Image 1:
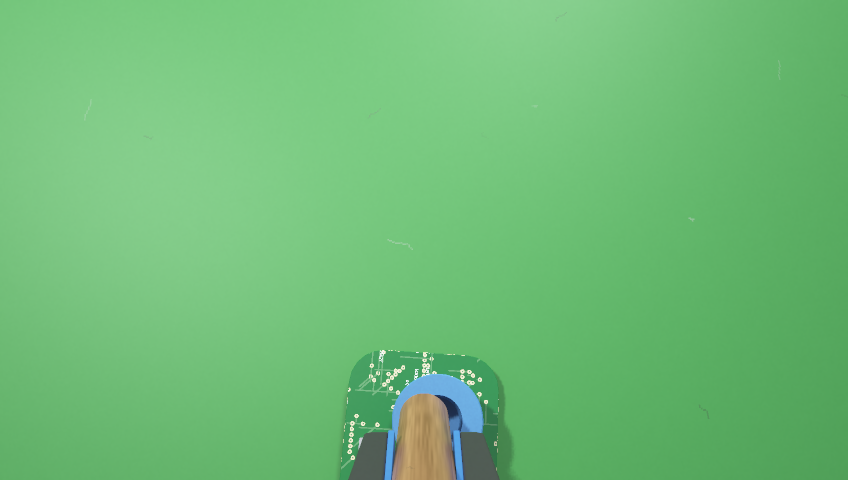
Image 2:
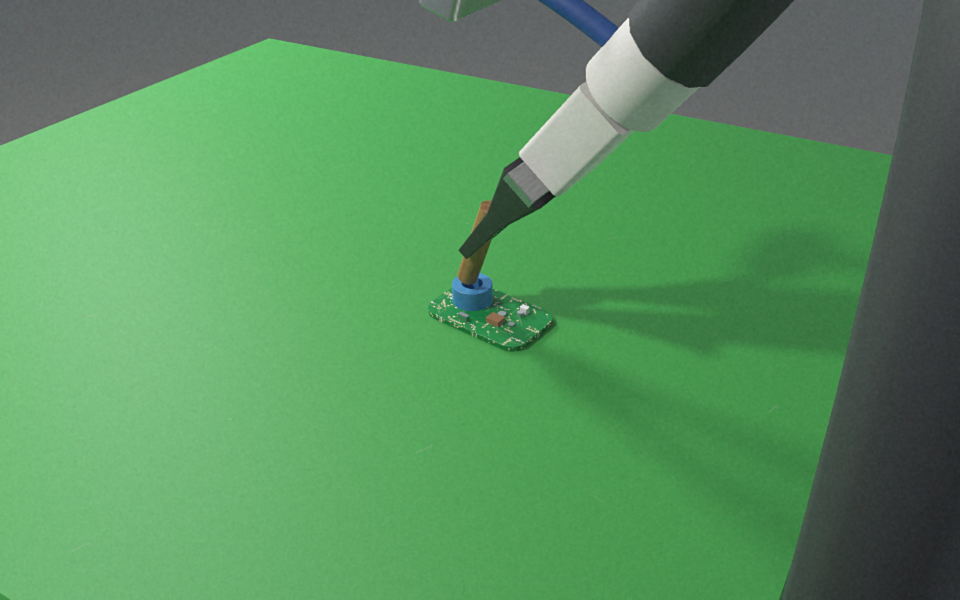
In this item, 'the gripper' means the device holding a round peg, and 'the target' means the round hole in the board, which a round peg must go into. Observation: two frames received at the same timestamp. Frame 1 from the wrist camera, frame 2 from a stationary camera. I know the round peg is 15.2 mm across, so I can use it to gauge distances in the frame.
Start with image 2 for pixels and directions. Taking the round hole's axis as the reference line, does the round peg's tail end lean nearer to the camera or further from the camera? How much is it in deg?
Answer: 12 degrees nearer

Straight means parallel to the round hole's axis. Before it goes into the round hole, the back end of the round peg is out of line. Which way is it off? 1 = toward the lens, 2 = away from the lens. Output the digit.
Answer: 1
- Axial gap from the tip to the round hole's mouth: 7 mm
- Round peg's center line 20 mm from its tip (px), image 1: [423, 441]
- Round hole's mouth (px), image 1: [437, 420]
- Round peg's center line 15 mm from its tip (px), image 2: [472, 262]
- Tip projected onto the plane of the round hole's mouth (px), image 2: [467, 285]
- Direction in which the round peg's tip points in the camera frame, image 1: [0.00, -0.04, 1.00]
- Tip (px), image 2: [467, 277]
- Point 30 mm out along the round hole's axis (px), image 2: [471, 247]
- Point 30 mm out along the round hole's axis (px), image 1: [441, 420]

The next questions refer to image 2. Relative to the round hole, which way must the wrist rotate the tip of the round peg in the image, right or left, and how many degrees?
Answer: Right, 15 degrees

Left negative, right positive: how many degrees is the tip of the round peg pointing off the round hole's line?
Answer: -15°

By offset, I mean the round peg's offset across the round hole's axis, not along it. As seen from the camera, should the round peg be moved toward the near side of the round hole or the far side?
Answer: far

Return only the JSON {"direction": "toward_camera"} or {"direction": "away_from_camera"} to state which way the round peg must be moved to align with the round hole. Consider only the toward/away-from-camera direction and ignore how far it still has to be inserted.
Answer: {"direction": "away_from_camera"}
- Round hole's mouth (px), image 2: [472, 283]
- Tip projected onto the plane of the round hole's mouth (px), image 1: [423, 417]
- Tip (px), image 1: [423, 417]
